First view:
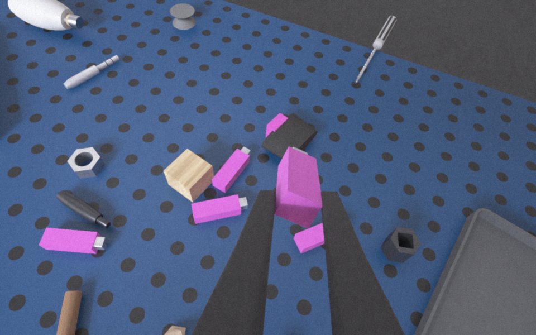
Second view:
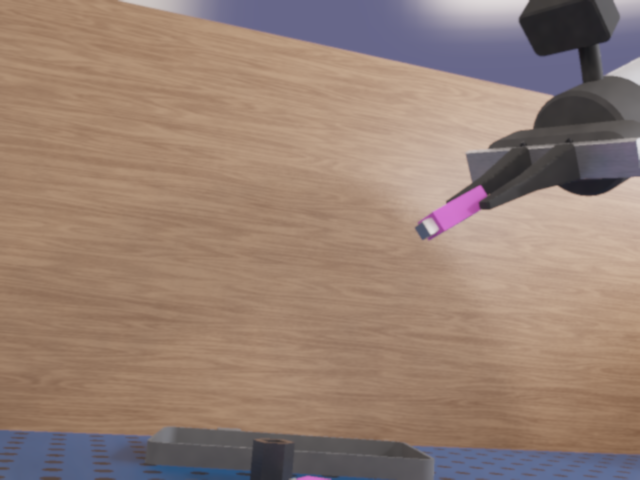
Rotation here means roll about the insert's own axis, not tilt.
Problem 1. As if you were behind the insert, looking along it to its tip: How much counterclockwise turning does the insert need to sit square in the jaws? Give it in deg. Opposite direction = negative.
25.9
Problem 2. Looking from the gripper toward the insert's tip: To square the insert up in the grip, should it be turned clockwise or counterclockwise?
Counterclockwise
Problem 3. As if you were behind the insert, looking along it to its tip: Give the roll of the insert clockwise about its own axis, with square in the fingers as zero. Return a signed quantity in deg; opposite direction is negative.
25.9
